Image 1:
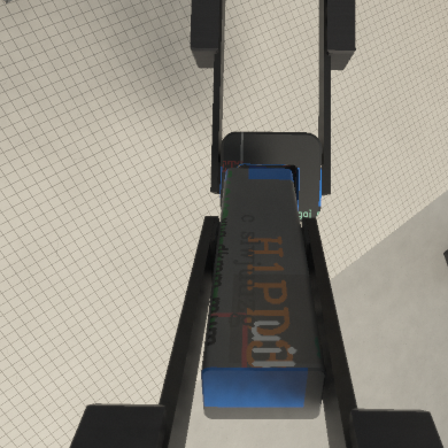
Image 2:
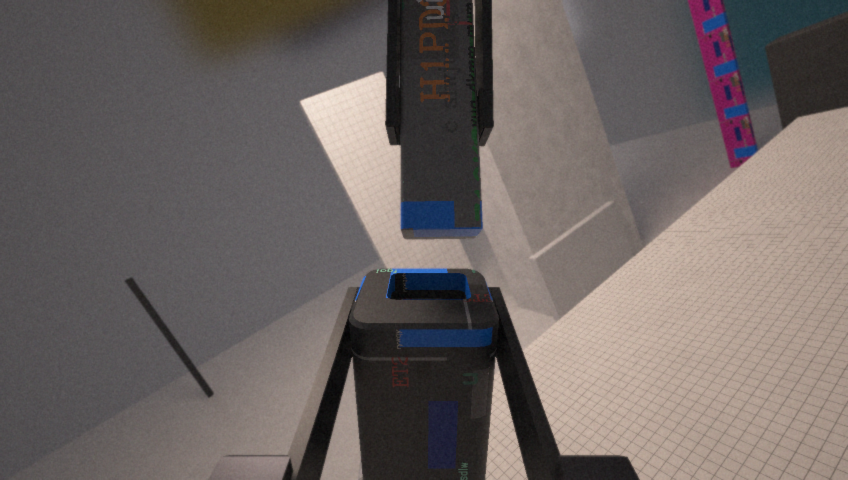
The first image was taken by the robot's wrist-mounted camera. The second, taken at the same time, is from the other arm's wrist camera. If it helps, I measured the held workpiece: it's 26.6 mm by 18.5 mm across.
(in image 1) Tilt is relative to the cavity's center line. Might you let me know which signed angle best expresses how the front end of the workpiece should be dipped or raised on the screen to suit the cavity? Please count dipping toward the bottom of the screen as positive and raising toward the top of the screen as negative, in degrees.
+30°

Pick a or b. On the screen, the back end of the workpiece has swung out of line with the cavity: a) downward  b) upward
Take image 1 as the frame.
a

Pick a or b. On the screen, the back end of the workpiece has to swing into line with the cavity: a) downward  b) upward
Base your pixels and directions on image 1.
b

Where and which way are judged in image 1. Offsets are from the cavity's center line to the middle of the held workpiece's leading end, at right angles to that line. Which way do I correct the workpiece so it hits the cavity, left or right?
right

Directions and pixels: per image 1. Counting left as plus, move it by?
-4 mm

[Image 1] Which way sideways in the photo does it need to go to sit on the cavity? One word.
right
